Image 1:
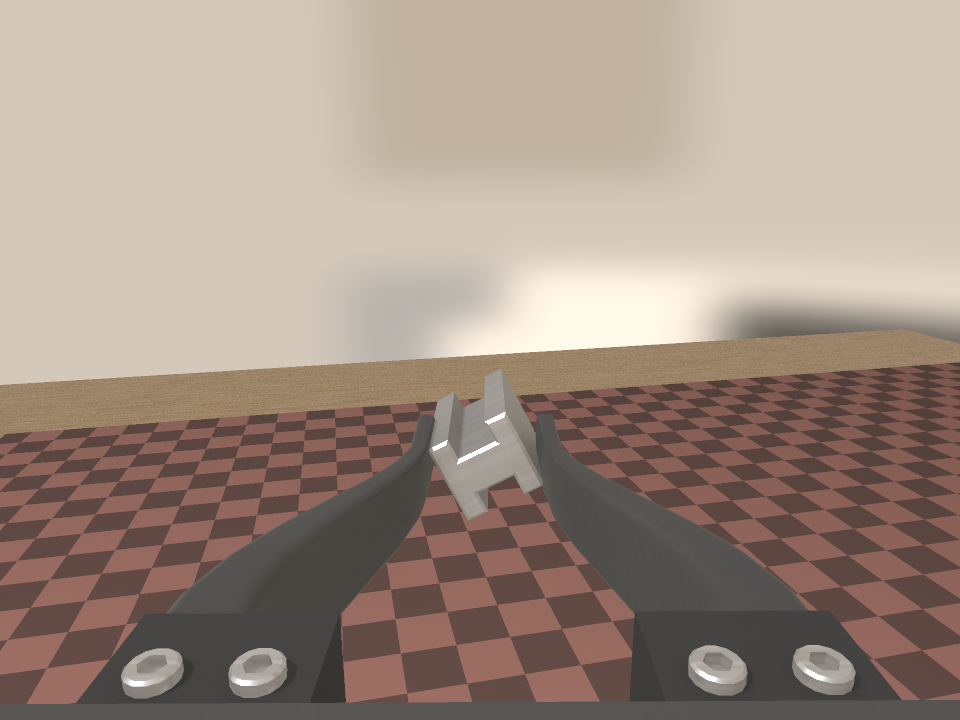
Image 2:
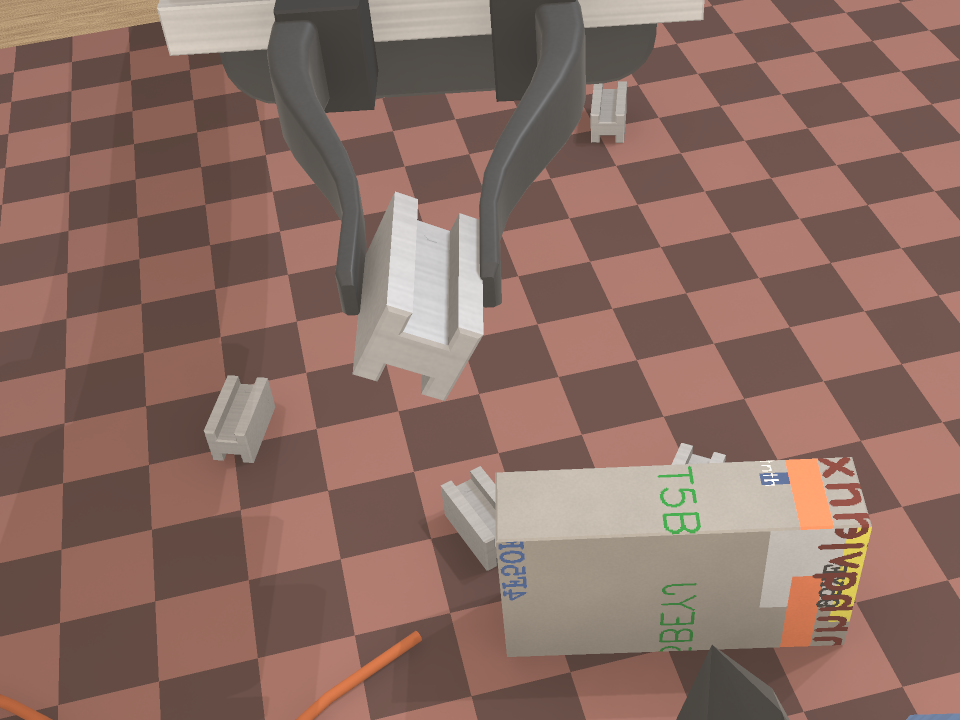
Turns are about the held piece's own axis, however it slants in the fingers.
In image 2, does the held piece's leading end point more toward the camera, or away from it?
toward

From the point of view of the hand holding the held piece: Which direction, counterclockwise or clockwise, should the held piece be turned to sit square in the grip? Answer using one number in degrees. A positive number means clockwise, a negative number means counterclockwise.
27

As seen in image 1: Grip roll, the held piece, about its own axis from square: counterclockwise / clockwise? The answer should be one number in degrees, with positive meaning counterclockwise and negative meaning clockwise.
27

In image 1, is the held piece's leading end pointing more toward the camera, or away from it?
away
